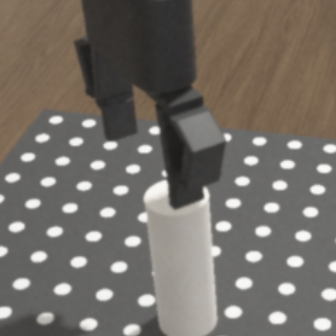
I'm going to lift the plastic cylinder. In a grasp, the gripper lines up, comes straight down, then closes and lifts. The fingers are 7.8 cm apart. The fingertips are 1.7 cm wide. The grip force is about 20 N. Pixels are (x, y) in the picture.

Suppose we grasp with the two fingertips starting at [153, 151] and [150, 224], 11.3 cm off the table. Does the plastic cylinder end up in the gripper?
No
